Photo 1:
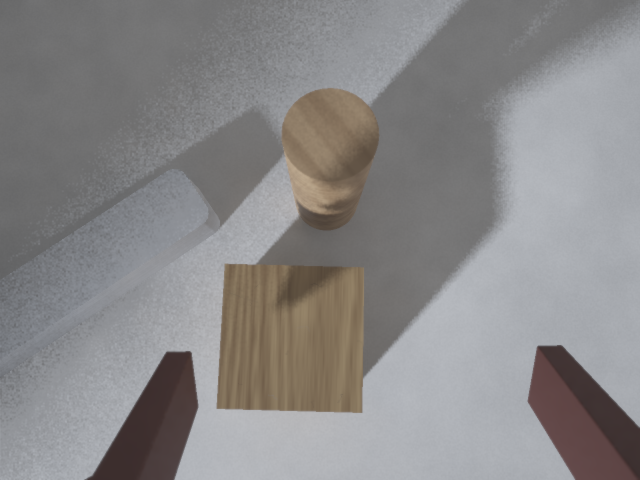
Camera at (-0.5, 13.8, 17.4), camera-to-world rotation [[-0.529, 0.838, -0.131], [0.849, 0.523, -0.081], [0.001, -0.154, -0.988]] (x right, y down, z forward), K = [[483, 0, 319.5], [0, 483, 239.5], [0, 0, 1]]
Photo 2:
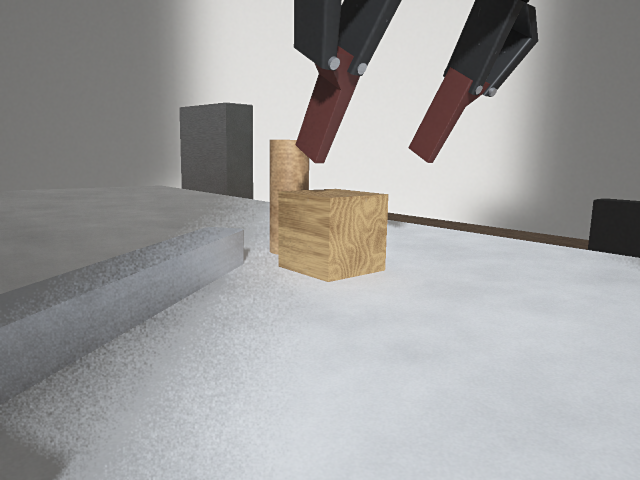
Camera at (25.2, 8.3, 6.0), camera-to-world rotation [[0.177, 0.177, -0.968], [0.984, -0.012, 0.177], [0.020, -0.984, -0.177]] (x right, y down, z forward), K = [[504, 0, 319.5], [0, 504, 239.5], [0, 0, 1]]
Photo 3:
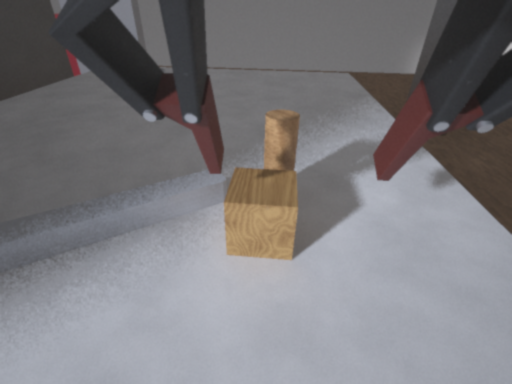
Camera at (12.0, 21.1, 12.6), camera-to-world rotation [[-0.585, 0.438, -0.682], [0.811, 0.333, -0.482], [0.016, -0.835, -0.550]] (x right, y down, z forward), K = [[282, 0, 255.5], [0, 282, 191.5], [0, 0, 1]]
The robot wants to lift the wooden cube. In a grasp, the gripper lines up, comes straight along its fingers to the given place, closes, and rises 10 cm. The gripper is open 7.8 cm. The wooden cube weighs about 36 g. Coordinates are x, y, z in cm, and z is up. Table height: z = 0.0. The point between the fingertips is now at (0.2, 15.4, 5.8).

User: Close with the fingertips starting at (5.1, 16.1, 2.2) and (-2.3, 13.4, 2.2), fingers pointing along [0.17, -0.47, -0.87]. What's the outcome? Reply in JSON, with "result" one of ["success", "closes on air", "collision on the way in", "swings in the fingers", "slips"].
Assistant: {"result": "success"}
